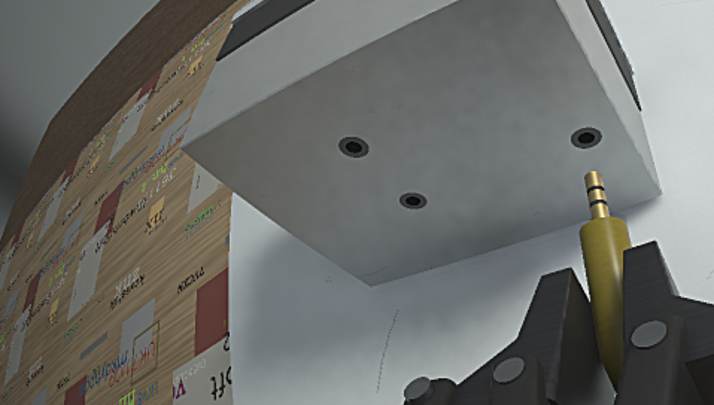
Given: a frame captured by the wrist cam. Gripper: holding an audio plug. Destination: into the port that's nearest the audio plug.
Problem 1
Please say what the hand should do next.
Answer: It's lined up and straight, so push it straight in.
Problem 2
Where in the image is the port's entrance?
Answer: (586, 138)
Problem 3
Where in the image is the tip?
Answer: (592, 174)
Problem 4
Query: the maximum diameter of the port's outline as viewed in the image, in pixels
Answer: 17
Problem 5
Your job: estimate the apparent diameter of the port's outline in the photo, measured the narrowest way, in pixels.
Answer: 11
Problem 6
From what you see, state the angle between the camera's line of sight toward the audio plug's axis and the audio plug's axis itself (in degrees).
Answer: 51.2
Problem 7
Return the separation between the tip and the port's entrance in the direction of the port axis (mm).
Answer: 10.0
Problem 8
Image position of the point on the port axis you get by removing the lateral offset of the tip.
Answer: (592, 174)
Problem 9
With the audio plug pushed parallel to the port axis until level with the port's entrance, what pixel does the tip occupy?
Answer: (586, 138)
